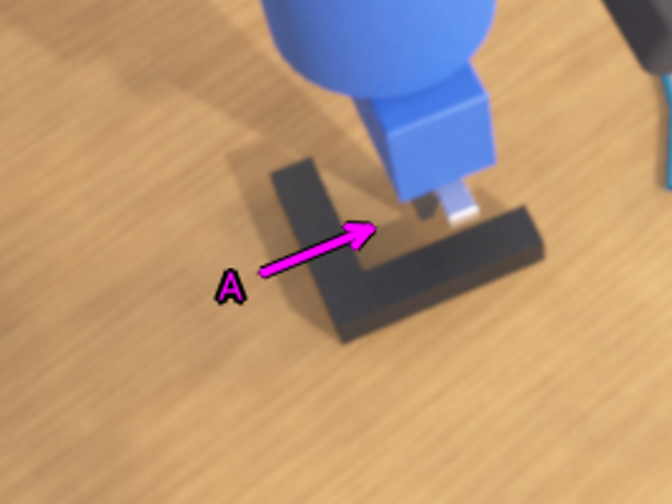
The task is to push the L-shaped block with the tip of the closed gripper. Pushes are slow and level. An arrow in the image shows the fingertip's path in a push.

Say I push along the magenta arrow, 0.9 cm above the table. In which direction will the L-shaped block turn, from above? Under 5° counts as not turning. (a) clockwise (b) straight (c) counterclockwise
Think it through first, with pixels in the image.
The push goes from (263, 272) to (369, 228).
In the image, it goes mostly right.
The center of mass is at (387, 256).
The push's line passes above the center of mass.
Pushing right, above the center of mass, turns it clockwise.
Answer: a
